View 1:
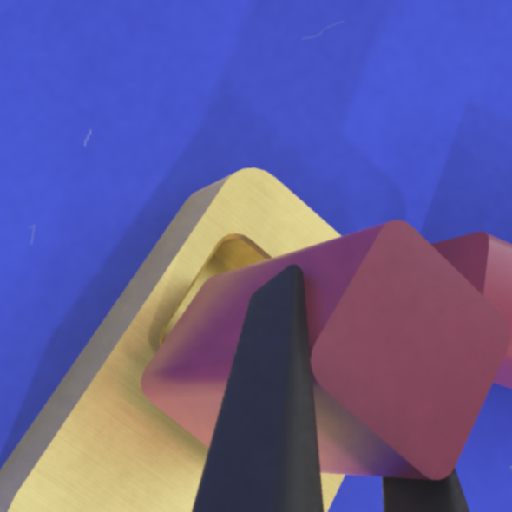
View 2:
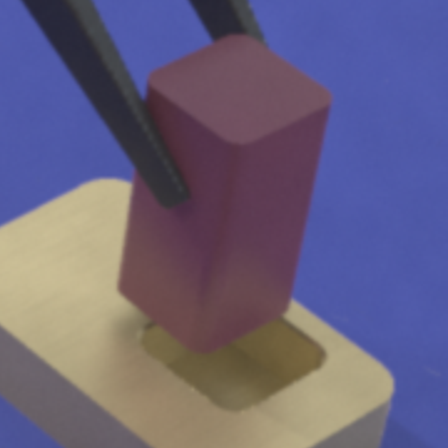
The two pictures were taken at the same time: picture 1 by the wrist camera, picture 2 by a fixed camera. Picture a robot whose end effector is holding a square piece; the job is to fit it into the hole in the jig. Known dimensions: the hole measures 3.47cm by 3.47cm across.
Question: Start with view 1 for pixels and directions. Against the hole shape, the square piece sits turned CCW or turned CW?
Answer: CW
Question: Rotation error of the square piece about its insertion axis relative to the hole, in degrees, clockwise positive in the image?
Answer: +2
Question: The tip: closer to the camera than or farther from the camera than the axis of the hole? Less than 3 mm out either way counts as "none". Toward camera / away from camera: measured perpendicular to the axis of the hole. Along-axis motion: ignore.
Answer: closer
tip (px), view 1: (229, 370)
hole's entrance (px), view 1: (249, 330)
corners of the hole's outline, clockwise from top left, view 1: (231, 227), (333, 314), (268, 435), (154, 347)
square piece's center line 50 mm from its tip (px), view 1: (363, 353)
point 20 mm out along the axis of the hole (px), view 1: (295, 321)
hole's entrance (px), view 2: (231, 346)
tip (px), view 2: (202, 296)
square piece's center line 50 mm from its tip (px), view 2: (230, 138)
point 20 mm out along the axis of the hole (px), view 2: (243, 286)
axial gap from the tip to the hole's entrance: 6.4 mm
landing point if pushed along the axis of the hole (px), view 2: (199, 315)
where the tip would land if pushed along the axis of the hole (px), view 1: (216, 371)
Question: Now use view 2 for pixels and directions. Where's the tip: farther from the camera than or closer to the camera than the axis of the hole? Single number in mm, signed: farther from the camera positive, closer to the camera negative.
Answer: 9.4
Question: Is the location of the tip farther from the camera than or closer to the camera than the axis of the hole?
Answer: farther
